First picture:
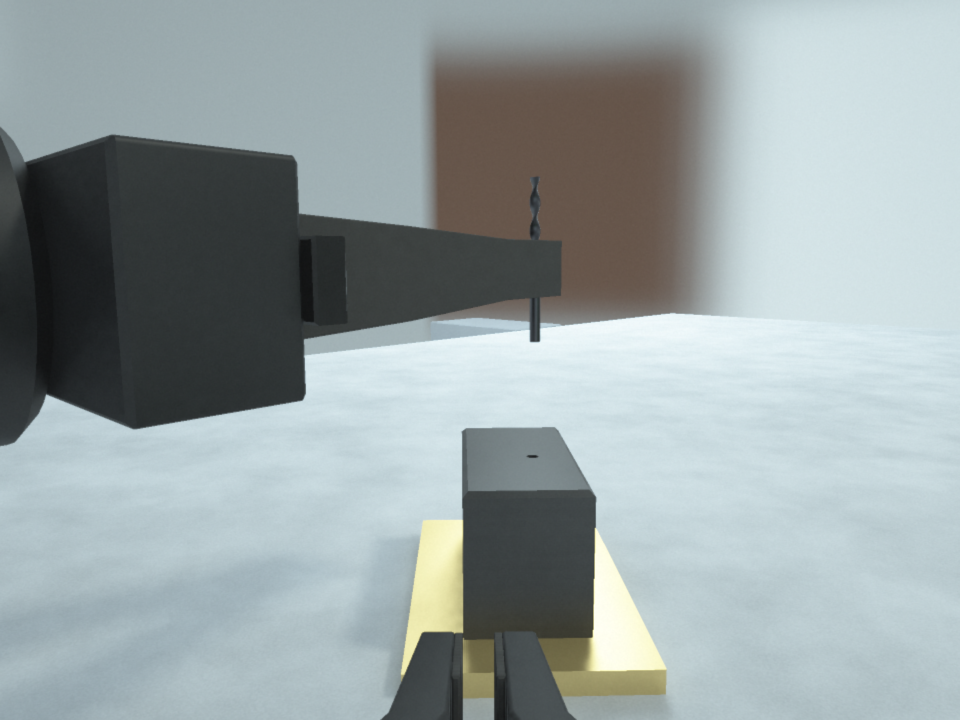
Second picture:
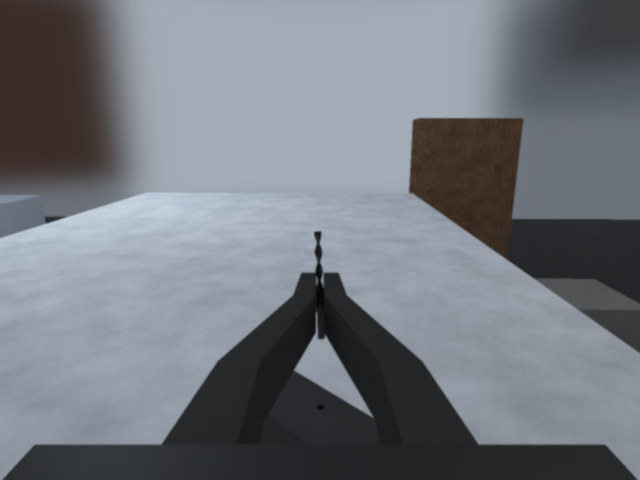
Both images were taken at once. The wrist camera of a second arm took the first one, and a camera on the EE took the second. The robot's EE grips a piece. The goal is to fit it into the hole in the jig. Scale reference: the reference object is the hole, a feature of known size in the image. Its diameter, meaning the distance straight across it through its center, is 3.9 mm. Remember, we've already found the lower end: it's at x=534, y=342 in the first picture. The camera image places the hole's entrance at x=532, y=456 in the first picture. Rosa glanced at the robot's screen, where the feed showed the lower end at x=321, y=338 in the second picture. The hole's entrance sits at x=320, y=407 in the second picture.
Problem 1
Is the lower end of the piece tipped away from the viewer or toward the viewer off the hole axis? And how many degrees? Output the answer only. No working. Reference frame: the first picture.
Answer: toward, 3°
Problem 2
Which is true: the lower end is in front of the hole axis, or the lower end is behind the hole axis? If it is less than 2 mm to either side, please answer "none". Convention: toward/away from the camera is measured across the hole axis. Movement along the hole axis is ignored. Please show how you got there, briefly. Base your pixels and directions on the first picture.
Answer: The first picture: lower end at x=534, y=342, hole at x=532, y=456
The second picture: lower end at x=321, y=338, hole at x=320, y=407
Let g be the gap along the axis, d the offset away from the first picture's camera, and s the offset to the right in the first picture
s ≈ 0.5 mm
In the first picture it looks 35.4 mm out along the axis: 0.96 g + 0.27 d = 35.4
In the second picture it looks 0.5 mm across the axis (right is positive): -0.63 d + 0.78 s = 0.5
Solving: g = 36.9 mm, d = -0.2 mm
=> none
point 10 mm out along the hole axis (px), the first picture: x=532, y=425
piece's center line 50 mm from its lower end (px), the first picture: x=535, y=179
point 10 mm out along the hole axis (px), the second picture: x=320, y=389
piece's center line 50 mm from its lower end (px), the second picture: x=317, y=233
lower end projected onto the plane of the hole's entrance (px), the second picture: x=321, y=407
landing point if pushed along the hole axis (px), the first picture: x=534, y=456
